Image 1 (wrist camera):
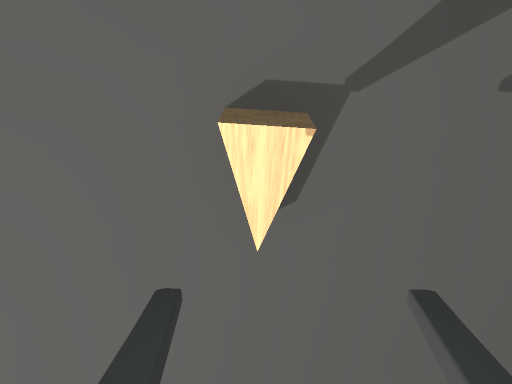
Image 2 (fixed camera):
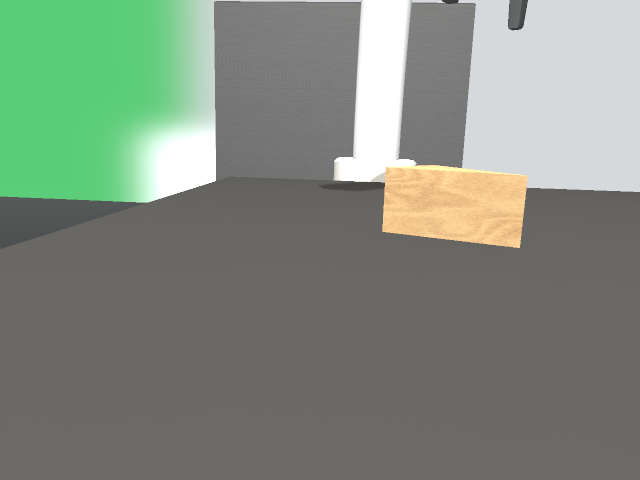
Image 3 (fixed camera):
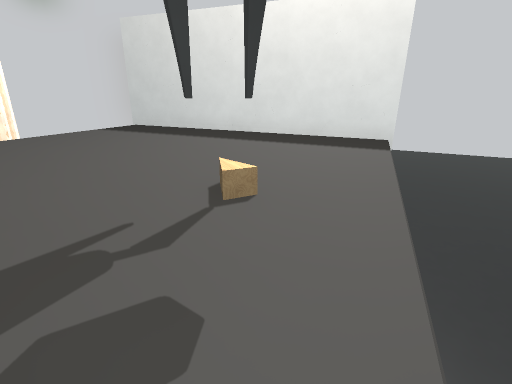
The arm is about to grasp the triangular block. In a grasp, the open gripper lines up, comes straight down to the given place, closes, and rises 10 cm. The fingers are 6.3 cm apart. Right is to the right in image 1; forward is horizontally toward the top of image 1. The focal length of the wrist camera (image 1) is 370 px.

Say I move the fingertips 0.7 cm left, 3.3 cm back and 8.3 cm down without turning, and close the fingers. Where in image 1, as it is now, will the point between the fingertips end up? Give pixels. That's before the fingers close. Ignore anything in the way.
[263, 241]

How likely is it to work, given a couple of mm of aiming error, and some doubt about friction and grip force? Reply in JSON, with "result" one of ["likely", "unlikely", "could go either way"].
{"result": "could go either way"}
